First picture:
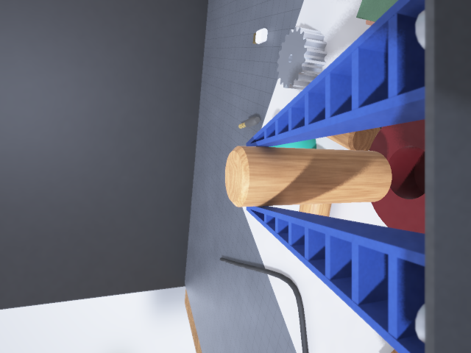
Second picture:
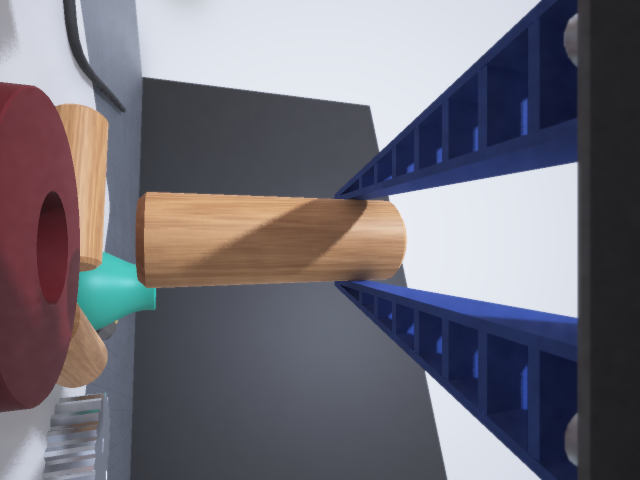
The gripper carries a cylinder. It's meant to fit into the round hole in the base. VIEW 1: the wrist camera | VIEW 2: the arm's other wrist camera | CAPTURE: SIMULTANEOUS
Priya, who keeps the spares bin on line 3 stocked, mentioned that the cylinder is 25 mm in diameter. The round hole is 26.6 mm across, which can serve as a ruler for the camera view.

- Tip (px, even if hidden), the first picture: (373, 176)
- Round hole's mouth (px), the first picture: (408, 172)
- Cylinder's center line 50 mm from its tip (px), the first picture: (283, 176)
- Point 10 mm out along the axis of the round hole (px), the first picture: (392, 172)
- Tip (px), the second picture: (138, 240)
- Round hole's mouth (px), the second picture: (54, 248)
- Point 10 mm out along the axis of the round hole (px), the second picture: (102, 247)
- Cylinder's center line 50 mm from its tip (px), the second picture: (320, 240)
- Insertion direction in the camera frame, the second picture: [-0.94, 0.00, -0.34]
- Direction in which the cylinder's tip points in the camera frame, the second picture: [-0.94, 0.00, -0.34]
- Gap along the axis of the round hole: 17.8 mm
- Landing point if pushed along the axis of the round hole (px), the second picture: (59, 240)
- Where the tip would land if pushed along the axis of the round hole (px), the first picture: (400, 176)
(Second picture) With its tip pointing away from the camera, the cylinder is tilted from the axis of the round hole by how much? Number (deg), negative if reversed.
0
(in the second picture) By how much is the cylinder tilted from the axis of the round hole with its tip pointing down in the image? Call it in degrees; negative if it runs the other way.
0
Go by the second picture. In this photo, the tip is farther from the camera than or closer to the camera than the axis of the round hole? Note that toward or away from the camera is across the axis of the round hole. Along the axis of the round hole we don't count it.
Farther
